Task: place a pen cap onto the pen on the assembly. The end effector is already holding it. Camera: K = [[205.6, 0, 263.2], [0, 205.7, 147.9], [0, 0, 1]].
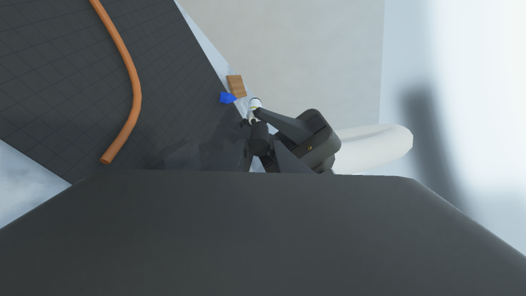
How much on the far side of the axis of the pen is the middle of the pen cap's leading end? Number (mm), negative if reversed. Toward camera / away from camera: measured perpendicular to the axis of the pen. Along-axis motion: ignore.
-1

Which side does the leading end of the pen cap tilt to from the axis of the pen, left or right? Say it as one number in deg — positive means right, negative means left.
0

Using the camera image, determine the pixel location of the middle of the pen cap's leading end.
[259, 129]

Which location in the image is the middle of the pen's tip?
[253, 124]

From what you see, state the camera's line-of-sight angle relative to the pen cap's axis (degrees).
24

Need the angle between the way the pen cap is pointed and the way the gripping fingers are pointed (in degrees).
9

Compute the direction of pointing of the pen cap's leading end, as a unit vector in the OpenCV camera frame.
[-0.01, -0.49, 0.87]

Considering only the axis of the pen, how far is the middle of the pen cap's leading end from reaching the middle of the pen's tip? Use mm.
12 mm

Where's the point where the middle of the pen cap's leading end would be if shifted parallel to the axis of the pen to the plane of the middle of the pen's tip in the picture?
[259, 123]

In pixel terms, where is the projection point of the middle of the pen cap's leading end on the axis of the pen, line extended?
[252, 129]
